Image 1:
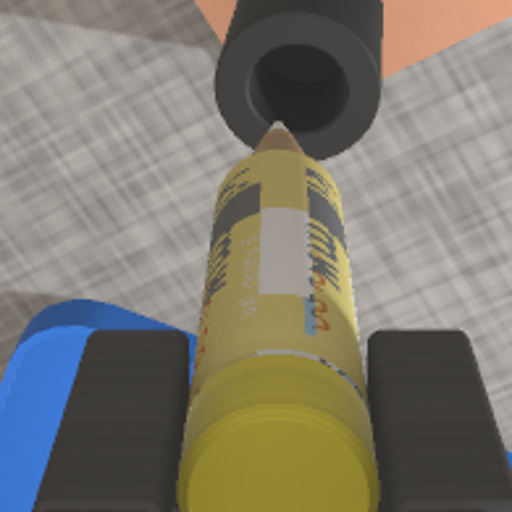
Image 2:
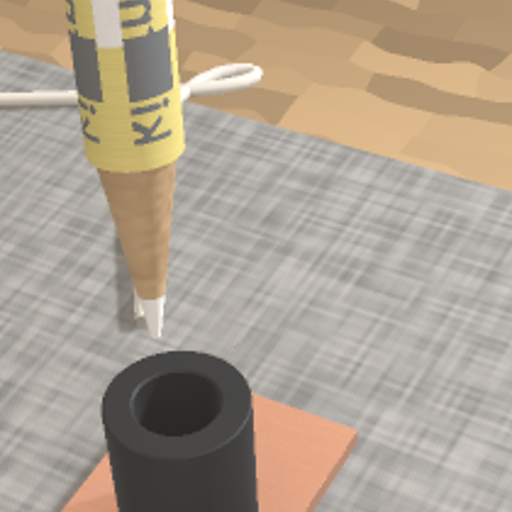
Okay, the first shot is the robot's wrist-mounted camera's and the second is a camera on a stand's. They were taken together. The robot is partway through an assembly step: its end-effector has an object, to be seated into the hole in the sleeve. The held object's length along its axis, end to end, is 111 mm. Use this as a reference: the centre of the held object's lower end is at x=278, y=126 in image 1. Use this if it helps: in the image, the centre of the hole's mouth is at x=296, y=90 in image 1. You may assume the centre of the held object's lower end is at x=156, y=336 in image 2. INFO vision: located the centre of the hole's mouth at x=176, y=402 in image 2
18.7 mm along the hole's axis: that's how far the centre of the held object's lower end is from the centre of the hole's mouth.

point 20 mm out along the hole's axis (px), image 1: x=288, y=139
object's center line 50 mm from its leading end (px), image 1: x=278, y=235
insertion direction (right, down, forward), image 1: [0.09, -0.45, 0.89]
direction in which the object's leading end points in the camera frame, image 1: [0.00, -0.29, 0.96]
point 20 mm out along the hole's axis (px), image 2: x=168, y=332
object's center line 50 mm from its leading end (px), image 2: x=129, y=98
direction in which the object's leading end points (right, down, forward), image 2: [0.08, 0.77, 0.63]
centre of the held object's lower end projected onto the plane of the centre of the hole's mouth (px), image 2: x=164, y=400
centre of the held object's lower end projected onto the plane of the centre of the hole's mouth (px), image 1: x=286, y=81
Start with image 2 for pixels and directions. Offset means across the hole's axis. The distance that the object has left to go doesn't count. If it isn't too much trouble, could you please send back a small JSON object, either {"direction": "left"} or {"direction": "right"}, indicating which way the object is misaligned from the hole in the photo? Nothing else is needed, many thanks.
{"direction": "left"}
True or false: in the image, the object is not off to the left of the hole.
False
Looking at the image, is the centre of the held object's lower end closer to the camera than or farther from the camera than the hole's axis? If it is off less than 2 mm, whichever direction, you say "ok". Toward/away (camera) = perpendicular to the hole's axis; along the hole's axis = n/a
ok
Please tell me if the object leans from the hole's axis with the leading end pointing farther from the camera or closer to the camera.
closer
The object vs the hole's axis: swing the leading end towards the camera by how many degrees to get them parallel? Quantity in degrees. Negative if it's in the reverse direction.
-11
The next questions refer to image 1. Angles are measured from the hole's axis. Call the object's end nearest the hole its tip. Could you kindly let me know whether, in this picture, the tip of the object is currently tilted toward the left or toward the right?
The tip is tilted toward the left.
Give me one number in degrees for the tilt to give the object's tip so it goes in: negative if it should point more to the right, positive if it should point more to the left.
-3°
